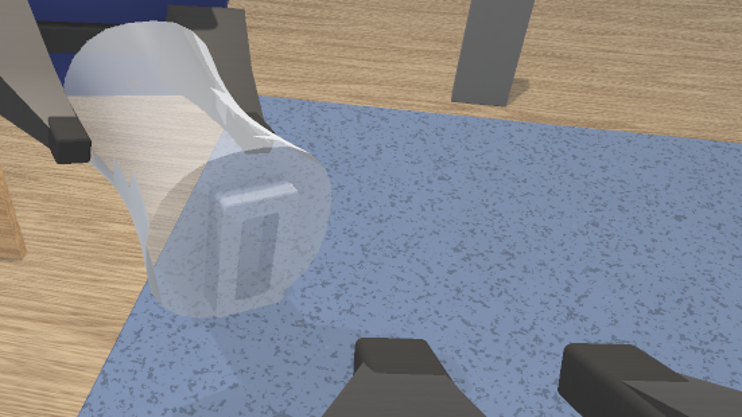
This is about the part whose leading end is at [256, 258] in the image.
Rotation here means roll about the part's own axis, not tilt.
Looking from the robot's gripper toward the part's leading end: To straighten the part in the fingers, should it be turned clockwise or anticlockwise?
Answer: Anticlockwise

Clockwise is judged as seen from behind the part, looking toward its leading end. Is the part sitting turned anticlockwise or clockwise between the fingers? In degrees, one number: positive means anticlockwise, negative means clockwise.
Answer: -7.3
